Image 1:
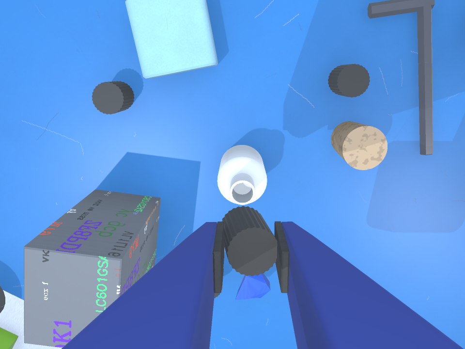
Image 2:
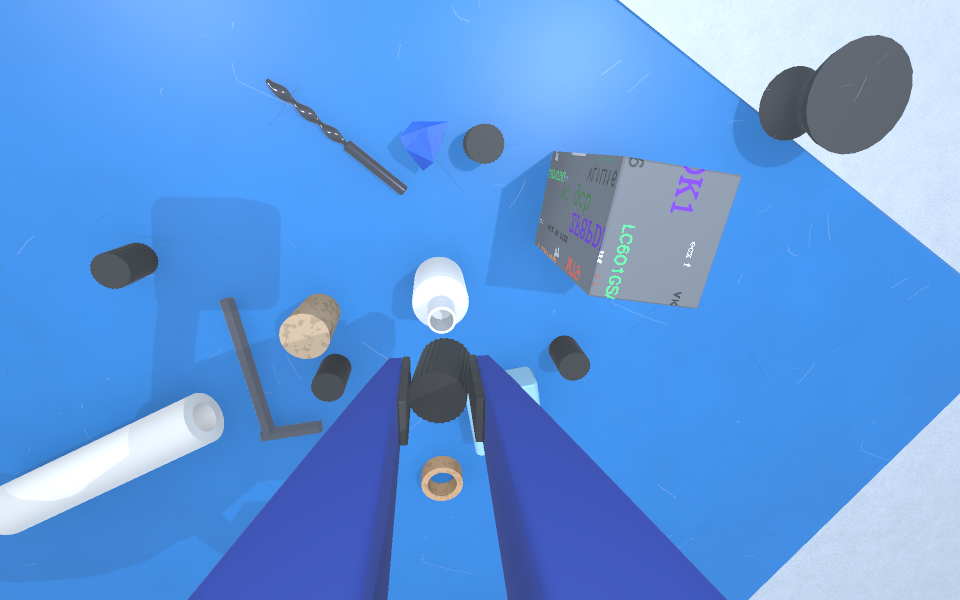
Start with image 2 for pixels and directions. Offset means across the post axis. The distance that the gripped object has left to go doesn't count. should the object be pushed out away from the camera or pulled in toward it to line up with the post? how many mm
pushed out away from the camera, 2 mm
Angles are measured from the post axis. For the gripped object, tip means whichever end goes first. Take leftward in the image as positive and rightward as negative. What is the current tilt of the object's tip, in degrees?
-9°
